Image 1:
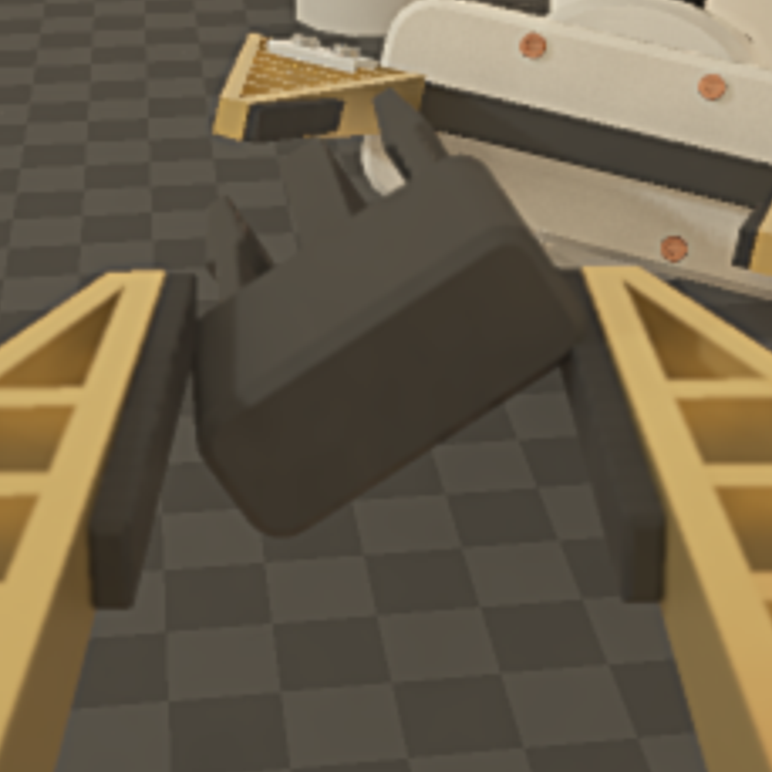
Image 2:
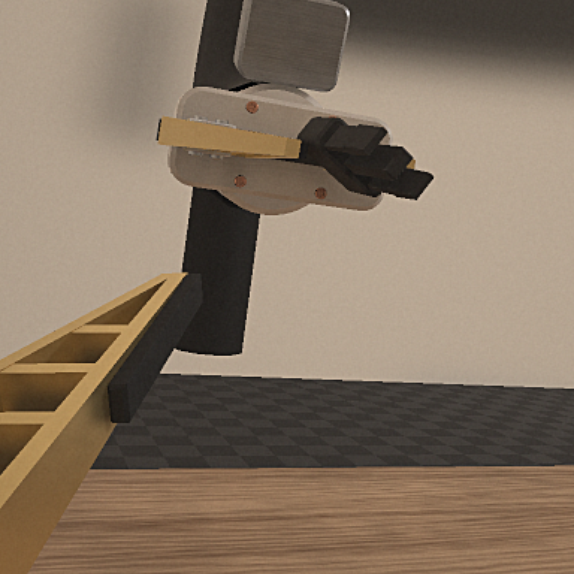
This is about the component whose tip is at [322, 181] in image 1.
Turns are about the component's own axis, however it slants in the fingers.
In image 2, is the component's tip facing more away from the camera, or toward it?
Toward

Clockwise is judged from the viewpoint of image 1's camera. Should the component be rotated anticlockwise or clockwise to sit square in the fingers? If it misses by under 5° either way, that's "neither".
Clockwise
